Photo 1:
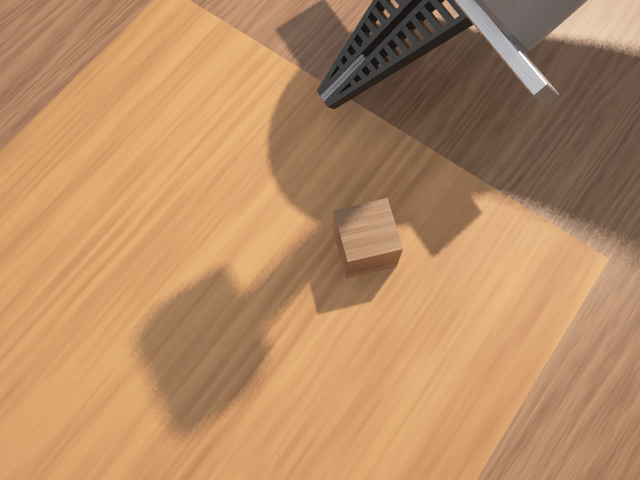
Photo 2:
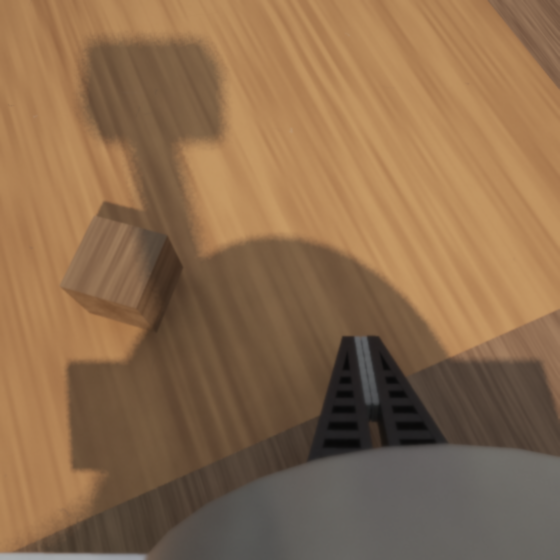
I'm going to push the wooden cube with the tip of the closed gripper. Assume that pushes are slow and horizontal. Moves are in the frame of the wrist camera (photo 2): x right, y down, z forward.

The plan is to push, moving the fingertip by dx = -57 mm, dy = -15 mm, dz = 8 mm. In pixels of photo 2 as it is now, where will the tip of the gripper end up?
(153, 286)

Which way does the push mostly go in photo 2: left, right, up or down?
left

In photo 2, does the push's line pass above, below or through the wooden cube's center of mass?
Through it

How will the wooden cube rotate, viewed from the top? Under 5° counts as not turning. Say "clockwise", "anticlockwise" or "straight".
straight

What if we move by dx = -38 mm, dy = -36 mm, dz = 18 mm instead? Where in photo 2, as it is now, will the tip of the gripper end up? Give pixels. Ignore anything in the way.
(224, 215)
